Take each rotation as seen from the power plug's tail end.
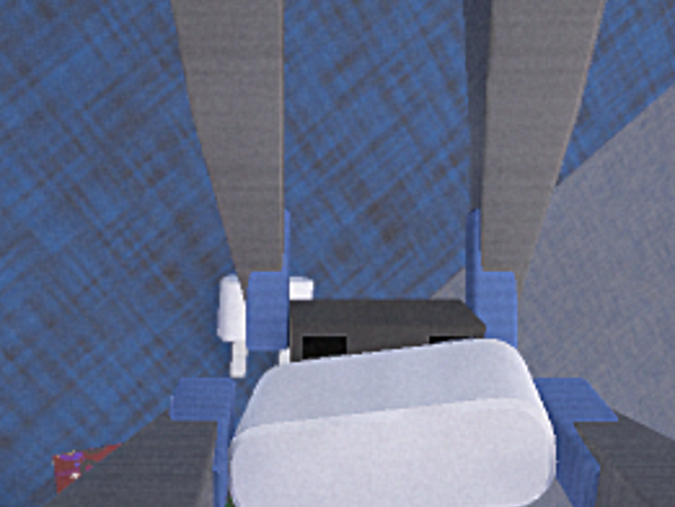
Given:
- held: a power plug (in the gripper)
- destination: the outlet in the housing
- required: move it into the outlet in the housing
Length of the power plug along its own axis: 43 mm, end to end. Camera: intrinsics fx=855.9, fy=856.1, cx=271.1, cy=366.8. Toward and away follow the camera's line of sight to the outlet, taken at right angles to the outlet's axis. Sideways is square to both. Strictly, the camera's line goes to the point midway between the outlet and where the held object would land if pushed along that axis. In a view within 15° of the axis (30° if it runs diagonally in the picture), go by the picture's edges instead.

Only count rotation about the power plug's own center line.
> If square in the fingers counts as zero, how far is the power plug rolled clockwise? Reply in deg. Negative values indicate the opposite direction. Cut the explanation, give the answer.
-10.1
